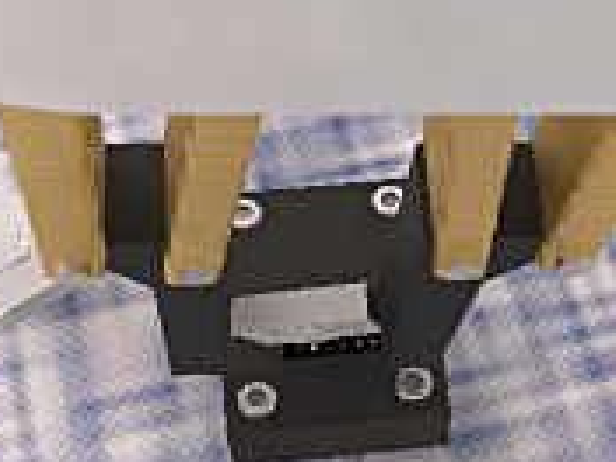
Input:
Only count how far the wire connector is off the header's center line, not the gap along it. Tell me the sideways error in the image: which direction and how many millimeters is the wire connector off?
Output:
Left, 2 mm
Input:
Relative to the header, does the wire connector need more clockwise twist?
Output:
No.
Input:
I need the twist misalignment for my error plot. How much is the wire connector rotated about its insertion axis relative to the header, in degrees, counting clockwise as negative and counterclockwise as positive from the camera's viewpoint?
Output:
-3.1°
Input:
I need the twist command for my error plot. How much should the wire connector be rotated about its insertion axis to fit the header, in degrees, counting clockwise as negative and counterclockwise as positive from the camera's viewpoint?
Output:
3.1°
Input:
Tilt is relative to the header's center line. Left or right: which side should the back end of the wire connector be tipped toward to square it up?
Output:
Right
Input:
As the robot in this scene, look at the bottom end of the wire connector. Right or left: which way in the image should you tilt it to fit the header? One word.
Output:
left
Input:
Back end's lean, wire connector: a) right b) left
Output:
b
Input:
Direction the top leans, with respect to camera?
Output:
Toward the camera.
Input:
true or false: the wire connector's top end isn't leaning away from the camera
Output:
true
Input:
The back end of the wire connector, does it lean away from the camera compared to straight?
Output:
No
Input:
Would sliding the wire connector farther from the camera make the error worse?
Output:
Yes
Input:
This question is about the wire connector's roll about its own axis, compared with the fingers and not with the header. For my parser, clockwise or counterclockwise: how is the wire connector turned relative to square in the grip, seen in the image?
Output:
counterclockwise
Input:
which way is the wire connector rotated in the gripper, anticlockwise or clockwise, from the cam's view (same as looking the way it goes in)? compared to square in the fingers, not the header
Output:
anticlockwise
